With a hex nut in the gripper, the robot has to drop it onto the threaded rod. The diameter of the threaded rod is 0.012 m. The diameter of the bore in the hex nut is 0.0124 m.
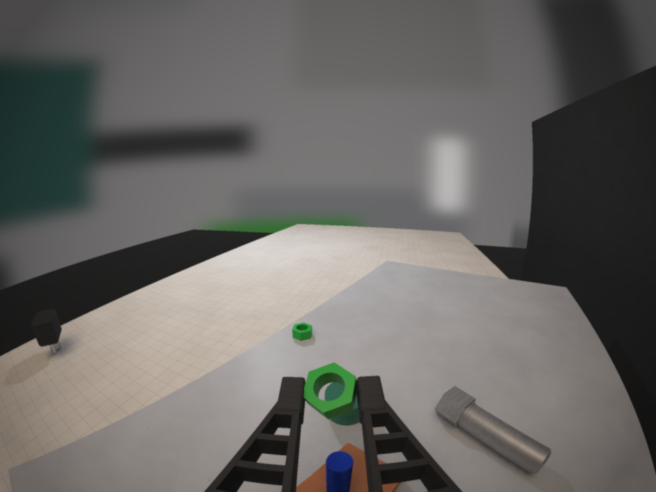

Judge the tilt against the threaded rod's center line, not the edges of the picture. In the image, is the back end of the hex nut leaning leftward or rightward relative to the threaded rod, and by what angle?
Leftward, 9°
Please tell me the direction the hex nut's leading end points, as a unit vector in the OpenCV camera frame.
[0.17, 0.78, 0.60]
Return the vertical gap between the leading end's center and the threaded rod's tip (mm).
25.2
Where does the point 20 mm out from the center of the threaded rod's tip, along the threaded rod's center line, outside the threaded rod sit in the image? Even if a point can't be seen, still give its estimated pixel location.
[341, 435]
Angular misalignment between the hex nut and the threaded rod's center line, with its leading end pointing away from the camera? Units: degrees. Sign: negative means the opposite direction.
+25
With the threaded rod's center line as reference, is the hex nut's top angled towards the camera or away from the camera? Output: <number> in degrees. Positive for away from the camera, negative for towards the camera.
-25
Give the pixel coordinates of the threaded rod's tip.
[339, 460]
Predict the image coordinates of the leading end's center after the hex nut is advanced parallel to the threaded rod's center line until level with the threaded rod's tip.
[332, 430]
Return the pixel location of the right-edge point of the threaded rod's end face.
[353, 460]
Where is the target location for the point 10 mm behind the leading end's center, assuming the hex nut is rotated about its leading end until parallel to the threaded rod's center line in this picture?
[333, 378]
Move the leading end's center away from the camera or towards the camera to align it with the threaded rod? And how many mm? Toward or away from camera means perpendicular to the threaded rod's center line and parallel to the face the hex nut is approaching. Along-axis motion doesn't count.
17.7 mm towards
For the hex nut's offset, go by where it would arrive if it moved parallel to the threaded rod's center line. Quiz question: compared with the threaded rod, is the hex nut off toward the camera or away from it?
Away from it
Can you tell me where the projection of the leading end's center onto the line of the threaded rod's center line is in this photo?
[341, 427]
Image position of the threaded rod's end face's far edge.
[340, 450]
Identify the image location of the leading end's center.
[333, 395]
